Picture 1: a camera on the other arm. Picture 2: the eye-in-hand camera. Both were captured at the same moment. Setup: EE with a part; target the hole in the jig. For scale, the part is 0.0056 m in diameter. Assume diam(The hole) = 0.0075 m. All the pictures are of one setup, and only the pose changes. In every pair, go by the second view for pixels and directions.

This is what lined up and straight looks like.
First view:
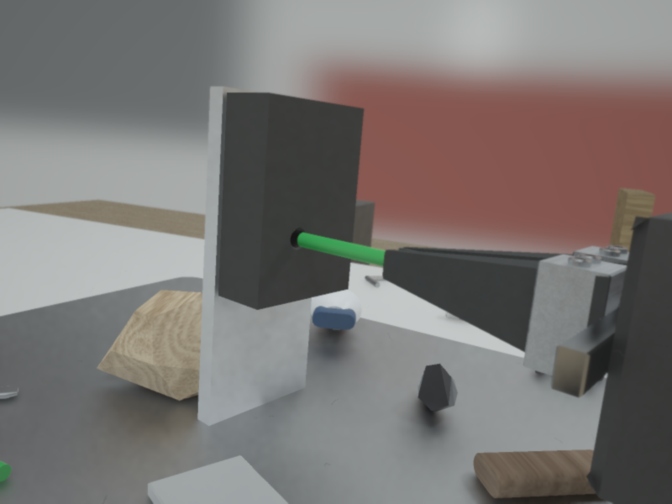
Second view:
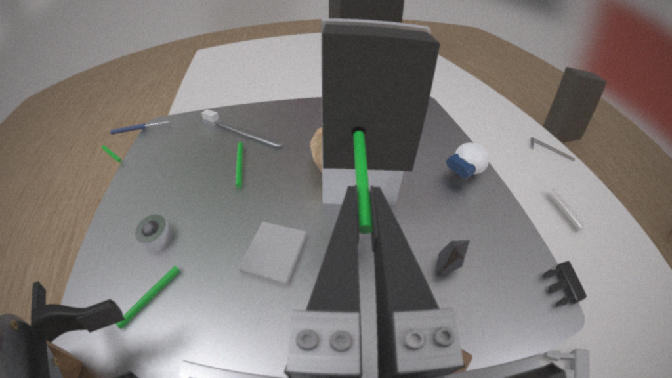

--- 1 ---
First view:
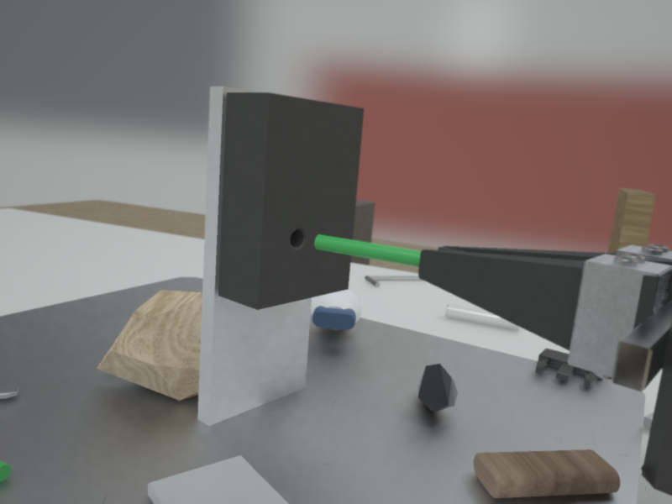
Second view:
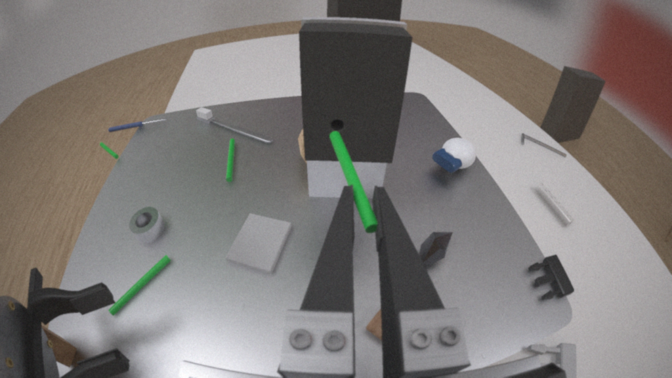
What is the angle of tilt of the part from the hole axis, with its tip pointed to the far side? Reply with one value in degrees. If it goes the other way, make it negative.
0
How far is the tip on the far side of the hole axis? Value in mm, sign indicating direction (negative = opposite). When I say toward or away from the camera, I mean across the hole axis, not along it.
-0.8
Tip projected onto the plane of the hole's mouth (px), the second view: (335, 124)
